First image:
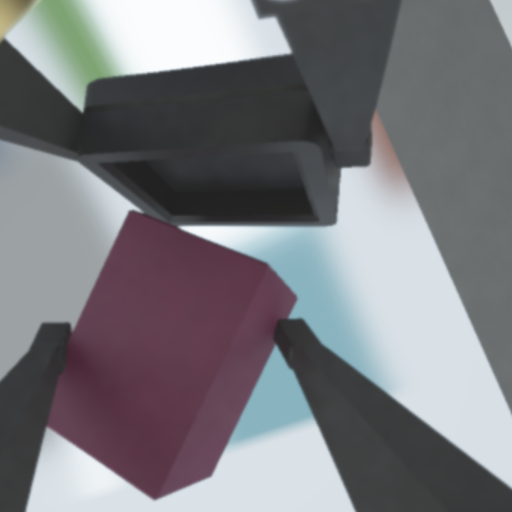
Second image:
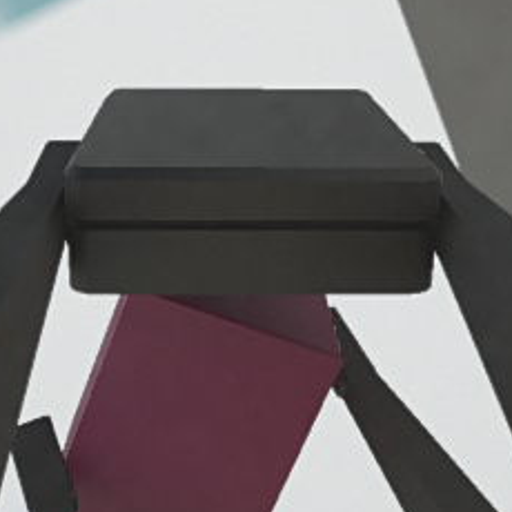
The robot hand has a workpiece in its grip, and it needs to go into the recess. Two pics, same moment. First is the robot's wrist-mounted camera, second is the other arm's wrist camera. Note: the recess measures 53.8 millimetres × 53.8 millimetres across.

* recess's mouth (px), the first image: [218, 195]
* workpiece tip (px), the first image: [220, 254]
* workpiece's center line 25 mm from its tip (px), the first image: [188, 321]
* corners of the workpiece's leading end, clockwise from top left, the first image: [133, 209], [267, 262], [296, 294], [187, 249]
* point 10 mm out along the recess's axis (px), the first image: [215, 225]
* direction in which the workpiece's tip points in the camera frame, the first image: [0.43, -0.90, -0.05]
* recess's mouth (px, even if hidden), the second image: [243, 222]
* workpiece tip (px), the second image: [238, 272]
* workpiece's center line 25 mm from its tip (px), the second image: [203, 356]
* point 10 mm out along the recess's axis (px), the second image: [243, 262]
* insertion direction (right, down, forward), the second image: [0.01, -0.96, -0.27]
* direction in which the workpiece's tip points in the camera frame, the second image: [0.36, -0.90, -0.25]
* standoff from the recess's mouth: 17.1 mm
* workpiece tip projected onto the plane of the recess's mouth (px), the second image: [239, 206]
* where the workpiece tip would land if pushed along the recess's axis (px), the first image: [225, 205]
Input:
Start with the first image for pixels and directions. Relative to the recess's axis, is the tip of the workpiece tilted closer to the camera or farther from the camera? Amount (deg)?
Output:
6° closer
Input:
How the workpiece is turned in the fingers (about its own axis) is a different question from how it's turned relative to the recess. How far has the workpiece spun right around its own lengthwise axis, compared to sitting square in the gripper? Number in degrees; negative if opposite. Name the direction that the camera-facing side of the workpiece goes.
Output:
-29
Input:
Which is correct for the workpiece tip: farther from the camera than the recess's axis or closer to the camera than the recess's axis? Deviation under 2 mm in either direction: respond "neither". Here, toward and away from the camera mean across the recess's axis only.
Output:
farther
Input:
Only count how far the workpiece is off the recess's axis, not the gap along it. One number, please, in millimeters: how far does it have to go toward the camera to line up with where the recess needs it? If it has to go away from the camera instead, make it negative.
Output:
+9.5 mm
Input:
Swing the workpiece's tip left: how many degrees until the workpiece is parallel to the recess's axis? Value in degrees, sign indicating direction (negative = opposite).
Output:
19
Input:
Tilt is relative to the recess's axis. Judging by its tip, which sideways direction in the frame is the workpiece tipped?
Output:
Right
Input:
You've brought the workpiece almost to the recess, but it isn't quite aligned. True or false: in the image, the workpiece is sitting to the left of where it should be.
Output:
False
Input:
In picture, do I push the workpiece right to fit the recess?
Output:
No
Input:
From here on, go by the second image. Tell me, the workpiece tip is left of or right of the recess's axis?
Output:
left
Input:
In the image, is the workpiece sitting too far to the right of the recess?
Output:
No
